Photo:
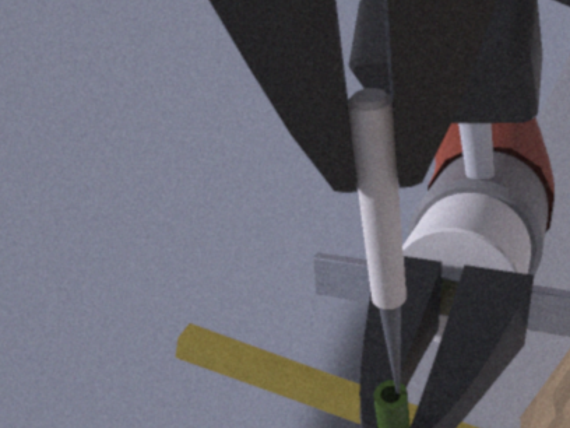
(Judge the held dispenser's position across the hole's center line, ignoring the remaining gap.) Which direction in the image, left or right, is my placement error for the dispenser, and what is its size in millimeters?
Right, 2.1 mm

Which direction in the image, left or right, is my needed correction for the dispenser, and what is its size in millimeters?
Left, 2.1 mm

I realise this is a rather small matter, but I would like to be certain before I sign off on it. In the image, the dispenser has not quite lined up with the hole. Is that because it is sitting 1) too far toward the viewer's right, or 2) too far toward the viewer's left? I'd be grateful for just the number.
1
